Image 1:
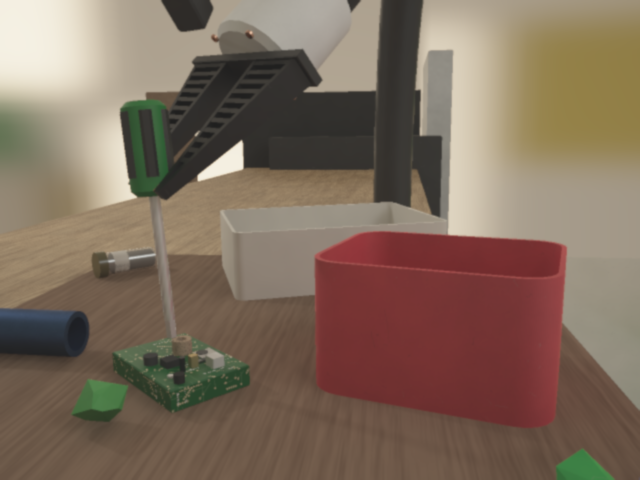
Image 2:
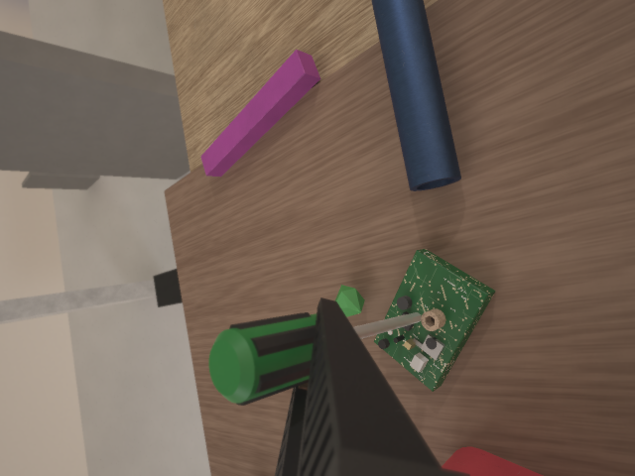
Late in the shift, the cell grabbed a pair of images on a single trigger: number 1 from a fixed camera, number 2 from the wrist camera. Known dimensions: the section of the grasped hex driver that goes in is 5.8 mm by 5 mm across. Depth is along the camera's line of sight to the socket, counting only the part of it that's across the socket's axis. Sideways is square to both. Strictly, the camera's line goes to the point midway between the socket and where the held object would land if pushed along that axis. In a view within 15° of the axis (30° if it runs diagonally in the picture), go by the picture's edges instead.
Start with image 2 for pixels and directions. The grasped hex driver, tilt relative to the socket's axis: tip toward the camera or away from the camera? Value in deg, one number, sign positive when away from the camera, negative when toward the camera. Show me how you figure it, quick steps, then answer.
If it were straight, the grasped hex driver would be seen about 32° from end-on
It's seen about 29° from end-on
Its back end leans 32 - 29 = 3° toward the camera, so its tip points away from the camera
Final answer: 3
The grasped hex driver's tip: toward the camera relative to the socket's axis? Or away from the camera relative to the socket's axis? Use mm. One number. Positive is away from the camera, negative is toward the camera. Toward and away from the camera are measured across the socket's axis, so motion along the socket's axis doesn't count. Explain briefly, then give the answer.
Image 2: tip at (417, 317), socket at (429, 321)
Image 1: tip at (172, 337), socket at (181, 338)
Let g be the gap along the axis, d the offset away from image 2's camera, and s the offset downward in image 2
s ≈ -4.5 mm
In image 2 it looks 5.0 mm out along the axis: 0.51 g + 0.86 d + 0.02 s = 5.0
In image 1 it looks 1.3 mm out along the axis: 0.94 g - 0.34 d - 0.03 s = 1.3
Solving: g = 2.8 mm, d = 4.3 mm
Final answer: 4.3
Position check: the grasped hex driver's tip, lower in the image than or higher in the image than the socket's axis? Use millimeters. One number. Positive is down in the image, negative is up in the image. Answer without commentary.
-4.5
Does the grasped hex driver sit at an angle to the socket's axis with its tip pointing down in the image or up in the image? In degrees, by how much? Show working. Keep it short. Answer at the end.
Tip at (417, 317)
50 mm back along its center line: (364, 331)
If it were straight, that would be at (363, 339)
The difference has a component of 7.3 px up in the image
At about 2.27 px/mm, that's 7.3 / 2.27 = 3.2 mm
Its back end leans asin(3.2 / 50) = 4° that way, so its tip points down in the image
Final answer: 4° down
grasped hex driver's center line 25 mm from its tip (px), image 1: (166, 292)
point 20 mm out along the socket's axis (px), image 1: (179, 304)
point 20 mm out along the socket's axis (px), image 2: (411, 329)
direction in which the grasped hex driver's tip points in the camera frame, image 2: [0.67, 0.02, 0.74]
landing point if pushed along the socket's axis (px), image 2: (419, 316)
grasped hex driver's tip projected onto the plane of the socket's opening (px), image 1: (172, 342)
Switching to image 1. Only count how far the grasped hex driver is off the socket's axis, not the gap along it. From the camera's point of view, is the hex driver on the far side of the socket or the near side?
The near side
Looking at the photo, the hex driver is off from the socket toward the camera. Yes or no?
Yes
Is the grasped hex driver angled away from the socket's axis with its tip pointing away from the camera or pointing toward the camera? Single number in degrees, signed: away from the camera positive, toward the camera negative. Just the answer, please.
-3
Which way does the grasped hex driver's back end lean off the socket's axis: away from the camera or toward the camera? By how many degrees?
3° away
